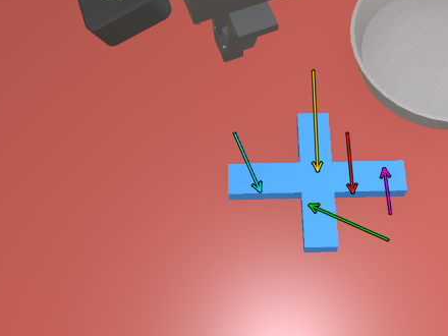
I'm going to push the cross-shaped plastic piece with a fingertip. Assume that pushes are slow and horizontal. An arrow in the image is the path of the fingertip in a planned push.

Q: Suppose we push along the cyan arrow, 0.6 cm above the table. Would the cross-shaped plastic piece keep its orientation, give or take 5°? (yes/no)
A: no

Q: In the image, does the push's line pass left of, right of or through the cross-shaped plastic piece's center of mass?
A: Left of it

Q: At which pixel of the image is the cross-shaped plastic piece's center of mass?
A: (316, 180)
